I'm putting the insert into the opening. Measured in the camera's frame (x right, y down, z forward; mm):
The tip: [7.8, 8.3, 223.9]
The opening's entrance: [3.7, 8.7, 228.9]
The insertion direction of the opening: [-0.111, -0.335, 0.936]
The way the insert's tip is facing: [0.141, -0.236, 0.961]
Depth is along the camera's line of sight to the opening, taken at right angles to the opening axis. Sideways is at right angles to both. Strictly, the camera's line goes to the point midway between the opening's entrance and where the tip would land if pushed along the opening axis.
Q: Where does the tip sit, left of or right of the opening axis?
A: Right

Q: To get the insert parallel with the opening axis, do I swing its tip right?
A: No

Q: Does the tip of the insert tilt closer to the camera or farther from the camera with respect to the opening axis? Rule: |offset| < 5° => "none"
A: Farther

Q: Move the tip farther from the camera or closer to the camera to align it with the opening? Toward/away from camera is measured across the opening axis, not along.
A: Farther
